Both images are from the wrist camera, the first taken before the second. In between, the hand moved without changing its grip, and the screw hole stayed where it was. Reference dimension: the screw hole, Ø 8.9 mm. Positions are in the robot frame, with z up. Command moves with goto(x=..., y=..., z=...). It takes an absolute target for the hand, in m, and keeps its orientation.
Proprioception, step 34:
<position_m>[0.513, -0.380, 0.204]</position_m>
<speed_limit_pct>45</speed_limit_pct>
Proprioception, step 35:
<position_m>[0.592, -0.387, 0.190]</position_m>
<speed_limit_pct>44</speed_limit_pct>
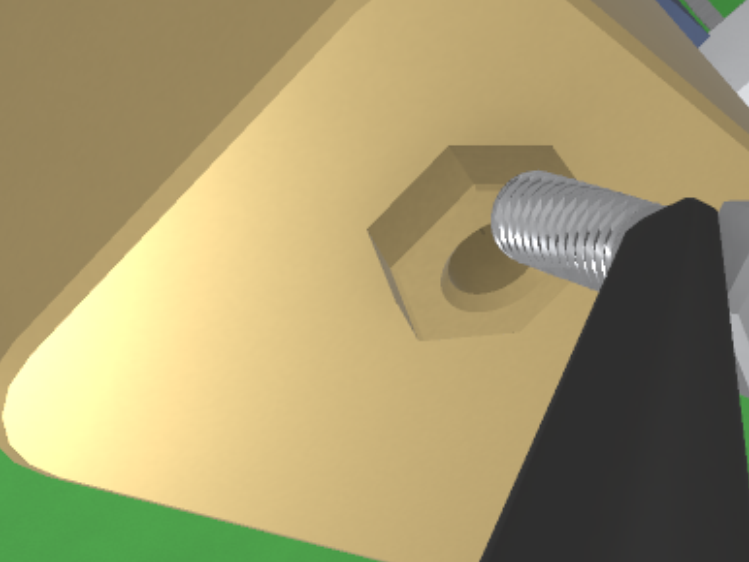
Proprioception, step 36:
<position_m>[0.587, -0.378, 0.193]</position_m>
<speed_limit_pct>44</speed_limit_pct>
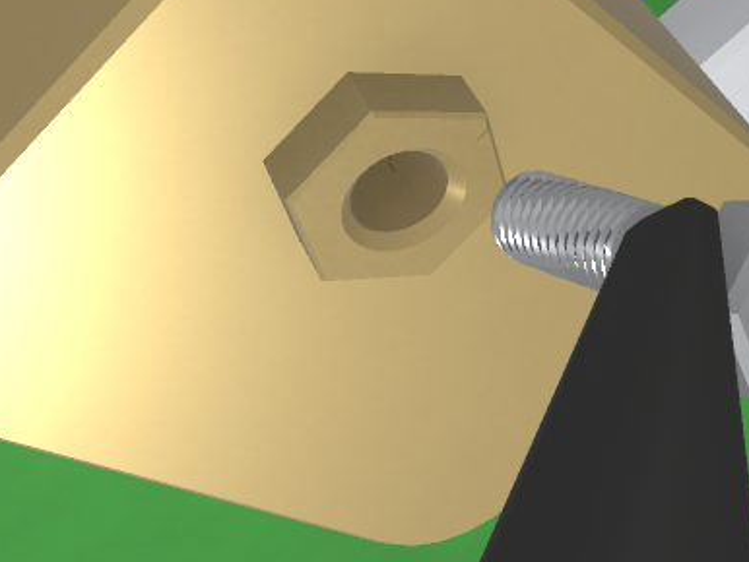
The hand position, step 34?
[0.513, -0.380, 0.204]
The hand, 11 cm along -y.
goto(x=0.587, y=-0.488, z=0.193)
